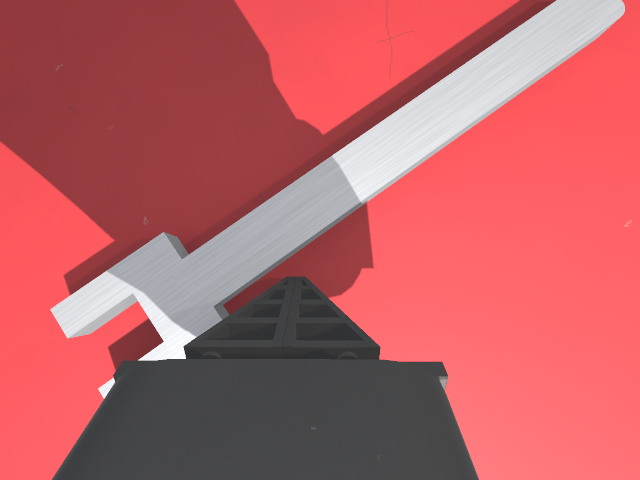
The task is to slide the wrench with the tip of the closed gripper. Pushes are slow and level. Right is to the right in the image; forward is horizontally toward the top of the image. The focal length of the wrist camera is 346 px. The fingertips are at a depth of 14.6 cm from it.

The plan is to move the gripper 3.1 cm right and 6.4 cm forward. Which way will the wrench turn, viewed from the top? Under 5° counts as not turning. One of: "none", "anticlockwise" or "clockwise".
none

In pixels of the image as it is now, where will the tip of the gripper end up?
[365, 136]

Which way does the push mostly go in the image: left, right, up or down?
up

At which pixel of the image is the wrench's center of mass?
[342, 185]

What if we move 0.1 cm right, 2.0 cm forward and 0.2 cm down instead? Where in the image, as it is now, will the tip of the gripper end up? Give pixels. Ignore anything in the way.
[299, 235]

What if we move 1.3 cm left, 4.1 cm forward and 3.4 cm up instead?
[251, 160]
